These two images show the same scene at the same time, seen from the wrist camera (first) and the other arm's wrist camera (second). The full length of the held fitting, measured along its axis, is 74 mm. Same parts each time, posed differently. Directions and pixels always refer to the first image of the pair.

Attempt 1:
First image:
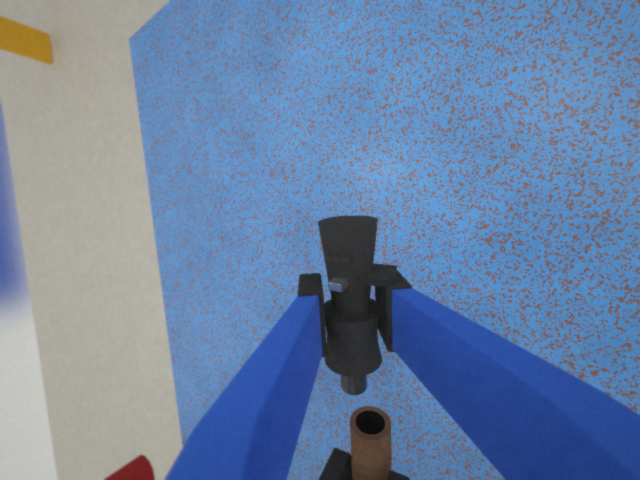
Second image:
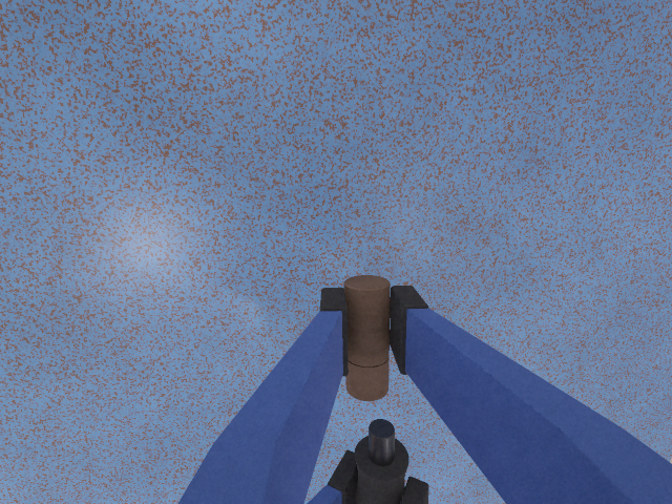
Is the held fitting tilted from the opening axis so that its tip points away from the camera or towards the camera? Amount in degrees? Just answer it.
0 degrees
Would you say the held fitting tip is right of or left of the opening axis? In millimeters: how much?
Left, 6.7 mm

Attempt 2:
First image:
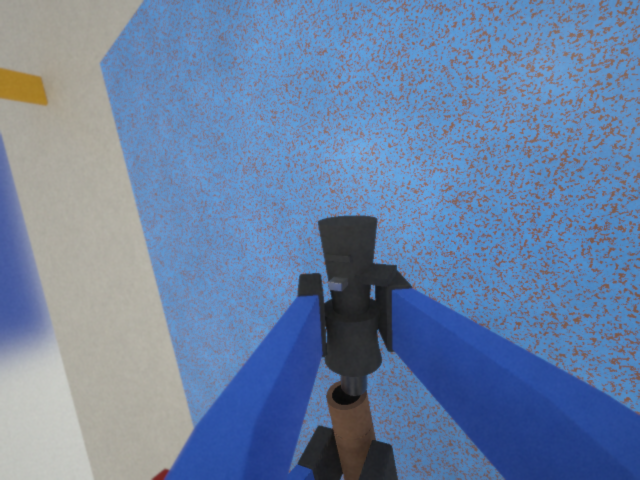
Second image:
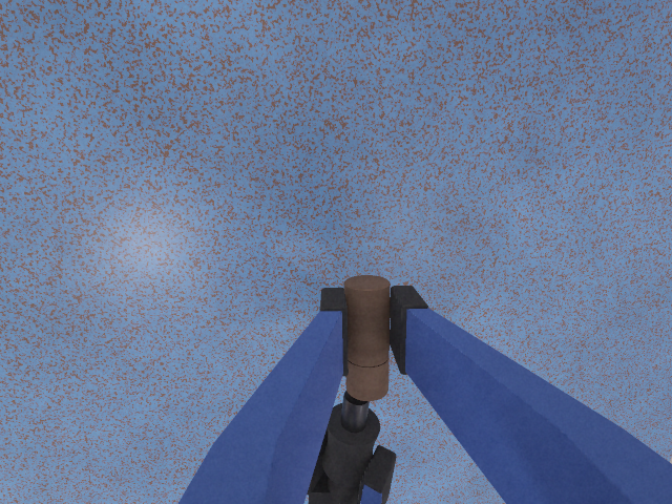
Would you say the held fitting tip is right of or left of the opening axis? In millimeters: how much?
Right, 4.0 mm

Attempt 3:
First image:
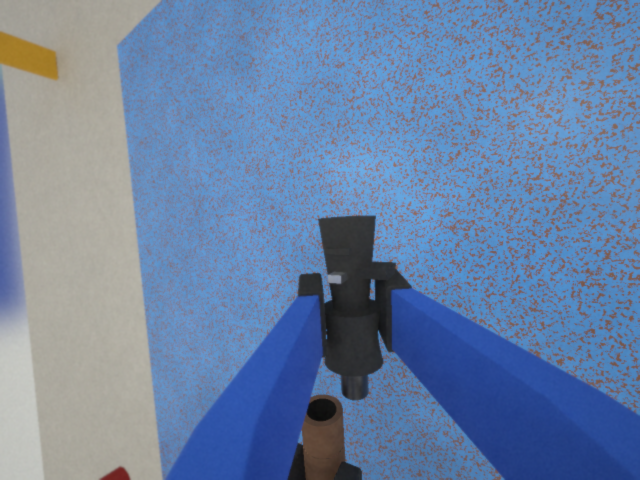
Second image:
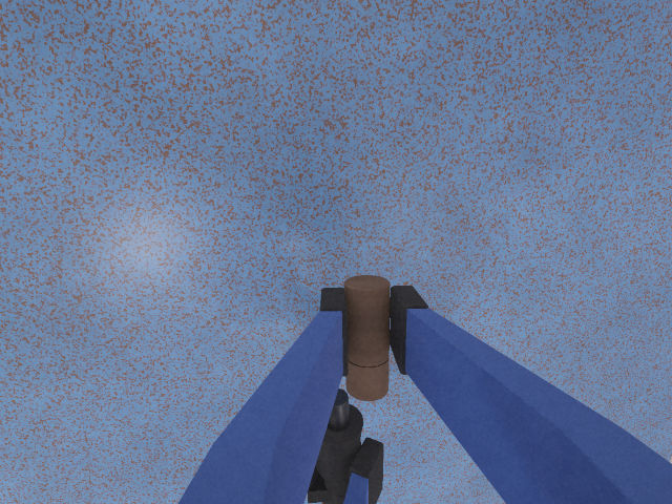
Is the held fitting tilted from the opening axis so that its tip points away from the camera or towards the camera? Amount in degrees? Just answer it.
Towards, 5 degrees
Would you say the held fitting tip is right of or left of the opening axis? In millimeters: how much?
Right, 14.8 mm

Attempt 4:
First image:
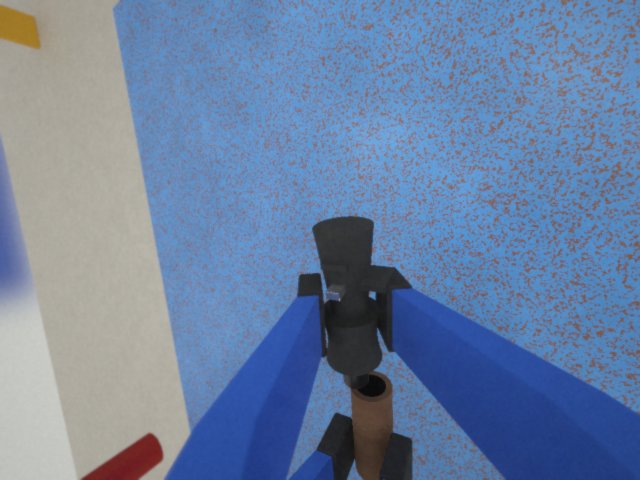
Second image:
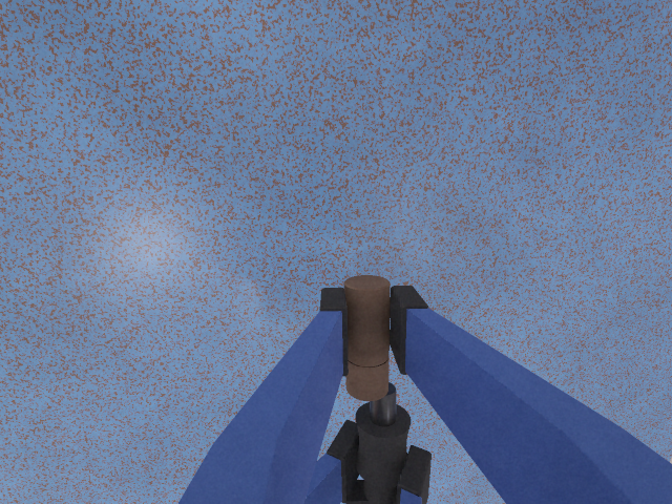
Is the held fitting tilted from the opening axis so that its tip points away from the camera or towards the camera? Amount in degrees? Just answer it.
Away, 4 degrees
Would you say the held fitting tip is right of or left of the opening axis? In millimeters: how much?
Left, 6.5 mm

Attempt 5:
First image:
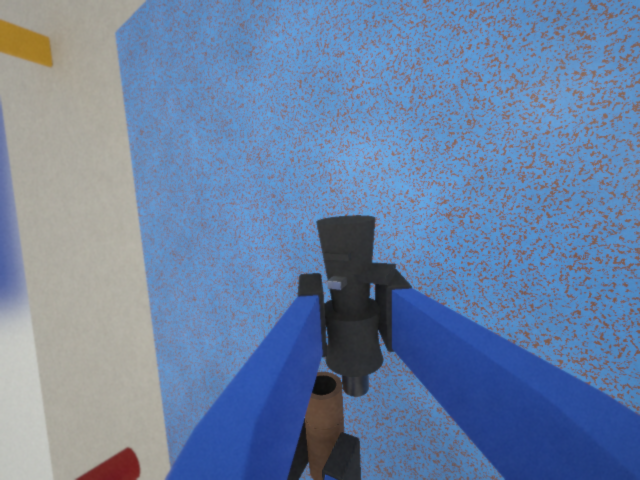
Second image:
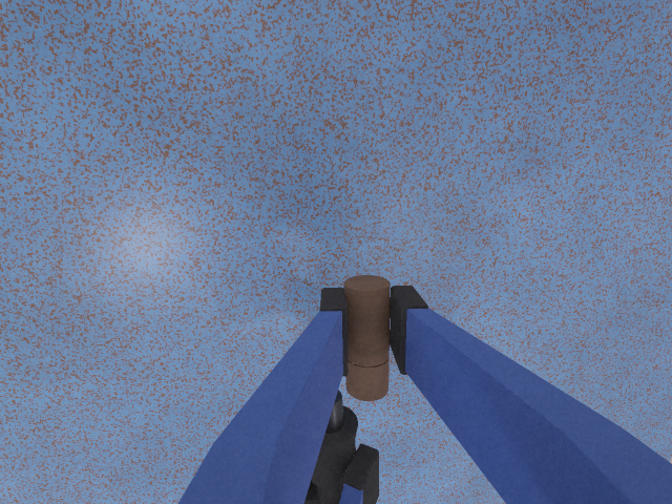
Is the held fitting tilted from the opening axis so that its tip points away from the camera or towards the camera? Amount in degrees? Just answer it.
Towards, 1 degree
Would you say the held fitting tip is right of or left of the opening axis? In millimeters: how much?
Right, 15.1 mm

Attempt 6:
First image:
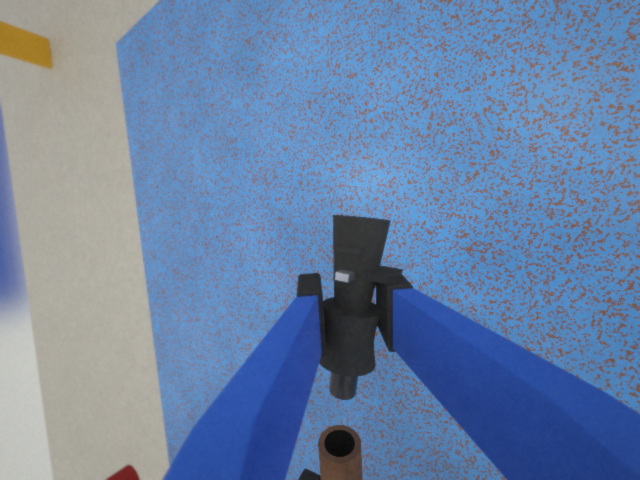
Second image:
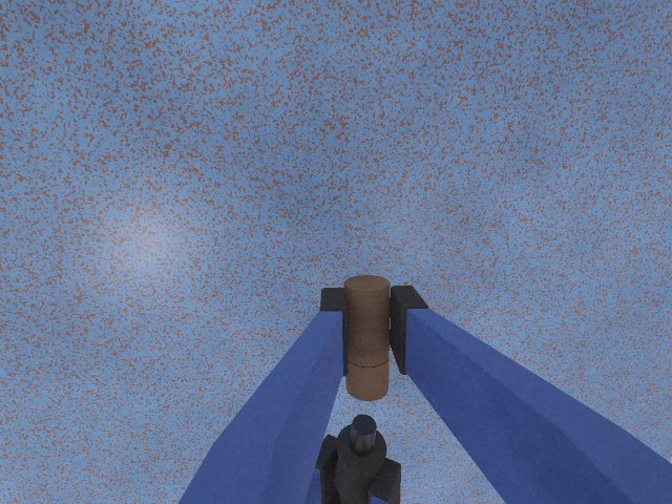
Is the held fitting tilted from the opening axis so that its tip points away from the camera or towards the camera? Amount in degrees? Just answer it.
Towards, 7 degrees
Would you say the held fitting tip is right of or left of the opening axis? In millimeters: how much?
Right, 2.5 mm
